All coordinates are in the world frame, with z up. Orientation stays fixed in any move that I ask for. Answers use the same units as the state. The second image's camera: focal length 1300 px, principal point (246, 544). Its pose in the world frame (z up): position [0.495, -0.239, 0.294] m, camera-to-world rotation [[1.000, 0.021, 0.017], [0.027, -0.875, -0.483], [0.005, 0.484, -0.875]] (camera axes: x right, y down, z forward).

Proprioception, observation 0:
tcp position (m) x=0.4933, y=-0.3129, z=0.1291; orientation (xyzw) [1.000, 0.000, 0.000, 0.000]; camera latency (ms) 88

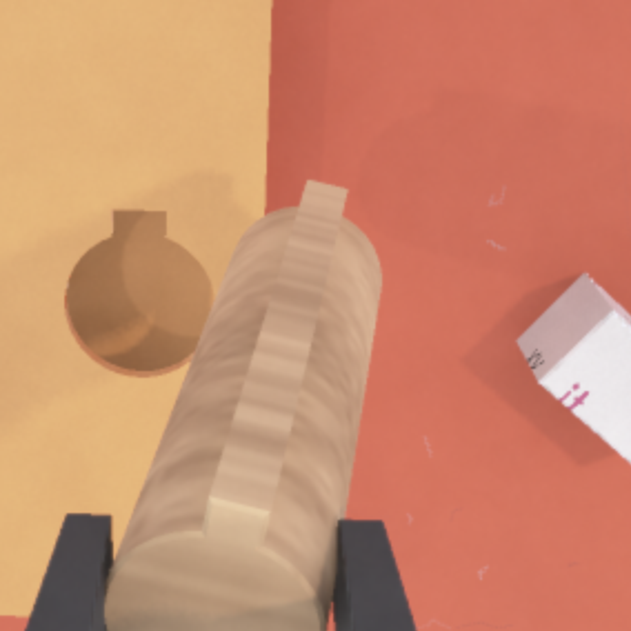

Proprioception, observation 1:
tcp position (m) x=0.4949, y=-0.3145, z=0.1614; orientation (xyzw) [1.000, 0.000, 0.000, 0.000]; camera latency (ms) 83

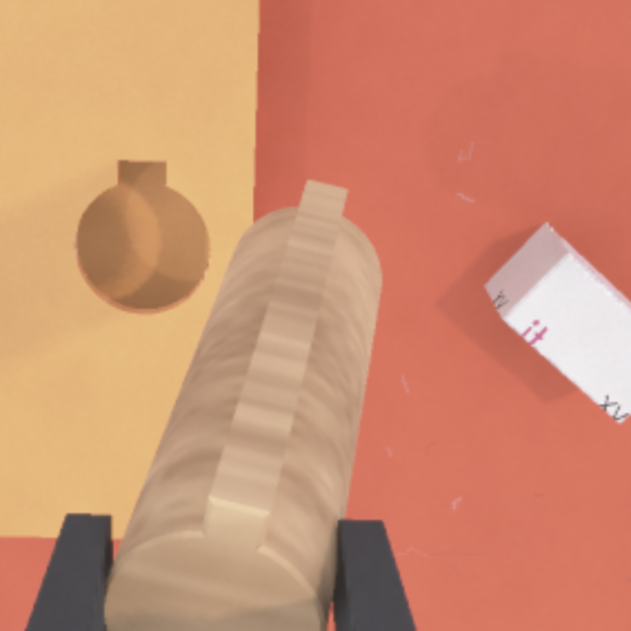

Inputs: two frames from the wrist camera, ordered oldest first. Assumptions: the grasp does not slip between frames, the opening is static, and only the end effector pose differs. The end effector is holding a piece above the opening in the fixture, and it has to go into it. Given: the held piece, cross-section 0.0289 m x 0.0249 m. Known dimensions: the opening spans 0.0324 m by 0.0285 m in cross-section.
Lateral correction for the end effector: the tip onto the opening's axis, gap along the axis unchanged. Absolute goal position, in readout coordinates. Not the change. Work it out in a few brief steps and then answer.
Now at x=0.4949, y=-0.3145, z=0.1614
Move by x=-0.0307, y=-0.0138, z=0.0000
x: 0.4949 - 0.0307 = 0.4642
y: -0.3145 - 0.0138 = -0.3283
z: 0.1614 + 0.0000 = 0.1614
=> x=0.4642, y=-0.3283, z=0.1614
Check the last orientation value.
[1.000, 0.000, 0.000, 0.000]
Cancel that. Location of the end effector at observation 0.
x=0.4933, y=-0.3129, z=0.1291
